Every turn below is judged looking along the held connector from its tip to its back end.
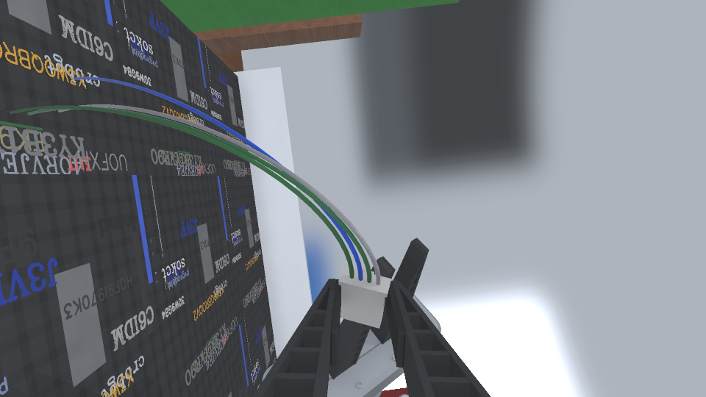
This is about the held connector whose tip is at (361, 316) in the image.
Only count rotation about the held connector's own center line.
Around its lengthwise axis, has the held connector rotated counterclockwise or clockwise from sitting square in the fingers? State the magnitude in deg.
counterclockwise, 15°
